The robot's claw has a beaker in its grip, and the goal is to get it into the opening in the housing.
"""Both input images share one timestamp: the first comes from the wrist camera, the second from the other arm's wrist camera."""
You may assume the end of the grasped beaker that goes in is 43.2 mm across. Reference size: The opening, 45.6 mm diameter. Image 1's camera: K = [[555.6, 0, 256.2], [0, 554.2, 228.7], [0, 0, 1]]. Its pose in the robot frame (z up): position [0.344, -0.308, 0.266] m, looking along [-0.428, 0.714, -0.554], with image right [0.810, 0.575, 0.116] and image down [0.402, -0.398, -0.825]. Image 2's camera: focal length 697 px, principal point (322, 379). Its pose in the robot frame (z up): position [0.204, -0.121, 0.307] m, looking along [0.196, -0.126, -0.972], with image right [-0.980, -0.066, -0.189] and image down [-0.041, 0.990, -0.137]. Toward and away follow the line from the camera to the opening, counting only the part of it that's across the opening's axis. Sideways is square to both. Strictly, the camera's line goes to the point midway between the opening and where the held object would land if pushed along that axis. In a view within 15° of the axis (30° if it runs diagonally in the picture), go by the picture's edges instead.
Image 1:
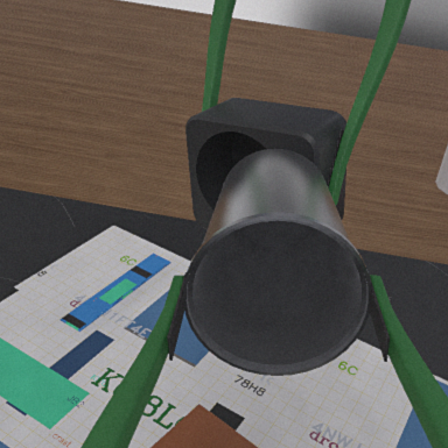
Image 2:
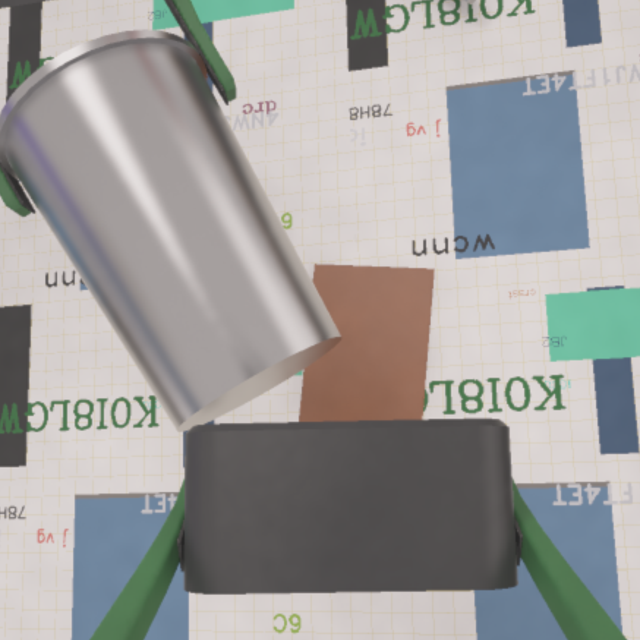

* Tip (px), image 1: (274, 200)
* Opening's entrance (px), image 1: (238, 181)
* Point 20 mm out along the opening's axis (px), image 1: (213, 199)
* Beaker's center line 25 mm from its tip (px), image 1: (275, 226)
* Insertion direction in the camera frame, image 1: [0.50, -0.43, 0.75]
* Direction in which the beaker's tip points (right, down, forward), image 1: [0.02, -0.43, 0.90]
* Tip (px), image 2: (261, 384)
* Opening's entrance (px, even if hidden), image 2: (365, 429)
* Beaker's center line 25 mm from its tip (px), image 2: (207, 292)
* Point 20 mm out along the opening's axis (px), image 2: (363, 343)
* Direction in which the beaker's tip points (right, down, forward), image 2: [0.50, 0.86, -0.07]
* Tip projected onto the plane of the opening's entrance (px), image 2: (261, 431)
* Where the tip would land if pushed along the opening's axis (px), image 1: (287, 190)
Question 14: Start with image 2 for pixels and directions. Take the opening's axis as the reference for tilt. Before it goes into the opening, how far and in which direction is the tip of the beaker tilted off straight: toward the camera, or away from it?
3° away from the camera
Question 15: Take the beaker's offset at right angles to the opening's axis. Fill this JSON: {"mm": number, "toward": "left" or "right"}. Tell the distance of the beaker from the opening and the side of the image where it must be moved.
{"mm": 23.8, "toward": "right"}
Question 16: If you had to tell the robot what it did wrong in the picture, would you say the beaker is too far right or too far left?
I'd say it's too far left.
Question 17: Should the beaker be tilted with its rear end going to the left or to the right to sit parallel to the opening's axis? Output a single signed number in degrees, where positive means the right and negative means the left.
+29
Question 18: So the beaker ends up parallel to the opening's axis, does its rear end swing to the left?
No
